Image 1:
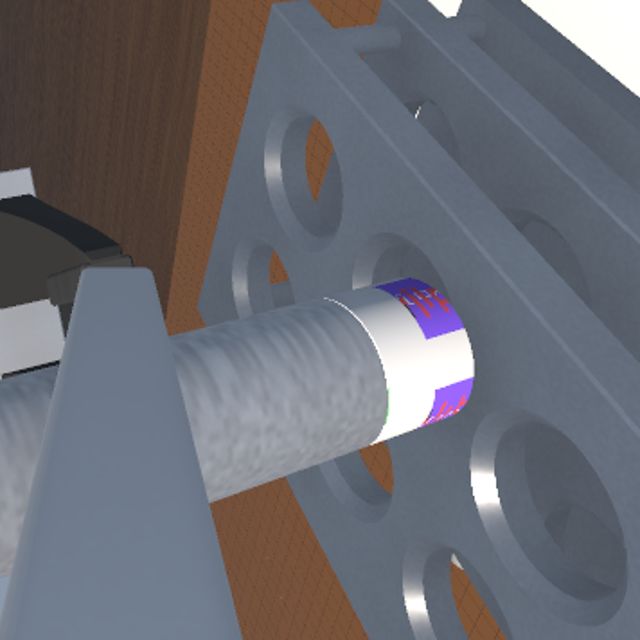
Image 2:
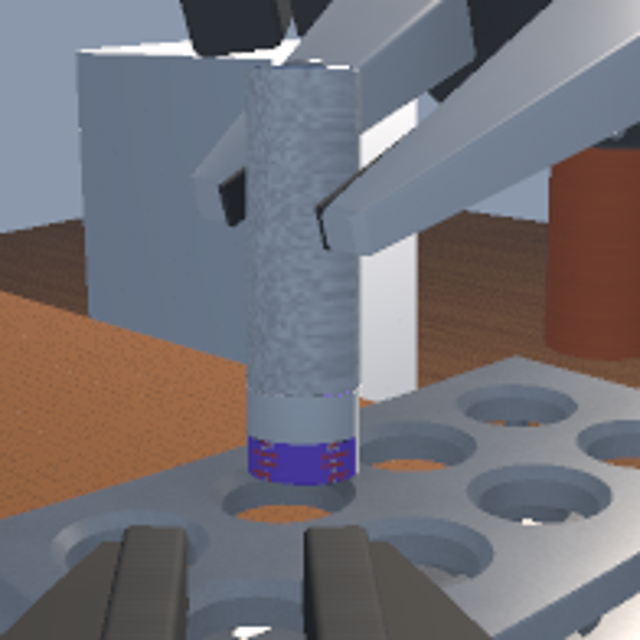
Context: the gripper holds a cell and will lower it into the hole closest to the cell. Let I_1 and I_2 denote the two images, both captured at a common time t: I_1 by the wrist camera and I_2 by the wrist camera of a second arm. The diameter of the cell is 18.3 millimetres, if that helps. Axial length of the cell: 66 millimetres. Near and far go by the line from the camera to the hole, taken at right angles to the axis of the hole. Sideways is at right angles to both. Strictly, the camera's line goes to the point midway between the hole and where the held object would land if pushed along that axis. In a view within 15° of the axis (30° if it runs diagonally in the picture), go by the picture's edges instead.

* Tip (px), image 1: (420, 346)
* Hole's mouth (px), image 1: (401, 318)
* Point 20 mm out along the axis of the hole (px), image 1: (273, 348)
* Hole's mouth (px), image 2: (282, 491)
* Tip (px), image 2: (303, 471)
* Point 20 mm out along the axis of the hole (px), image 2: (280, 373)
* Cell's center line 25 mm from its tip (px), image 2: (303, 320)
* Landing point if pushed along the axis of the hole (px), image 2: (303, 479)
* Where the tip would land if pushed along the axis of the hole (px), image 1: (428, 344)
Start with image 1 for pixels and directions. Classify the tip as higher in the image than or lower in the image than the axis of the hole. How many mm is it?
4.0 mm lower
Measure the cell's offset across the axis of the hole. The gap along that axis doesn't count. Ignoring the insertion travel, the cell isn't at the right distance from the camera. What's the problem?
It's too close to the camera.
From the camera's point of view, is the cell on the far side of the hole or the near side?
The near side
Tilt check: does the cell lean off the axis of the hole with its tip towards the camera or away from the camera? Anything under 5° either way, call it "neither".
Away
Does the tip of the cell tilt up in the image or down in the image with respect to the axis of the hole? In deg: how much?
2° up
